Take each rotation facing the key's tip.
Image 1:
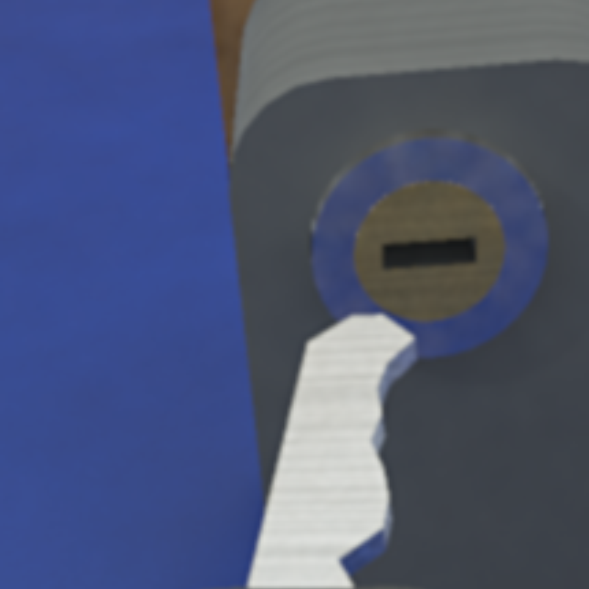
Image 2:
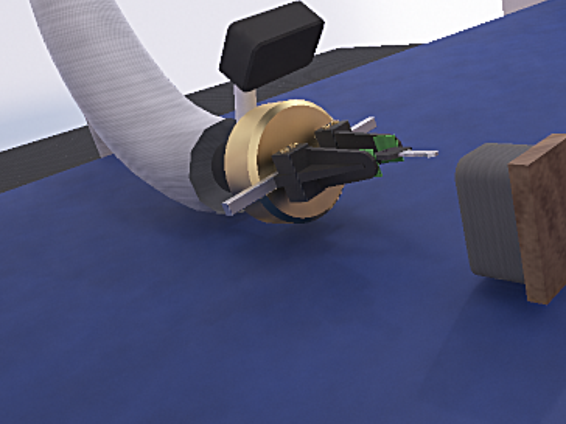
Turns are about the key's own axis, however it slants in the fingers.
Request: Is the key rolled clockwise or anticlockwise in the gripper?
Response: clockwise
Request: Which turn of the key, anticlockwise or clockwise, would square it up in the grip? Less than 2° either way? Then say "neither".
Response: anticlockwise
